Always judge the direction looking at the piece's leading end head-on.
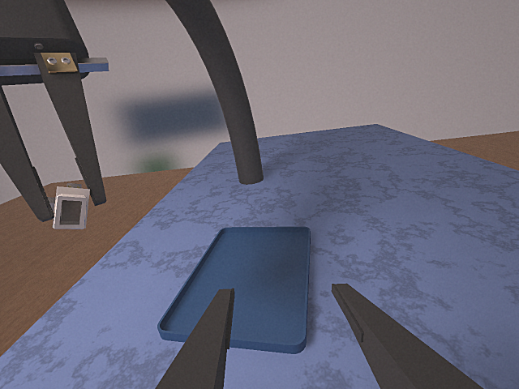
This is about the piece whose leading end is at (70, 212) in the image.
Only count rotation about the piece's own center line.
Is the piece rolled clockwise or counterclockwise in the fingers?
clockwise
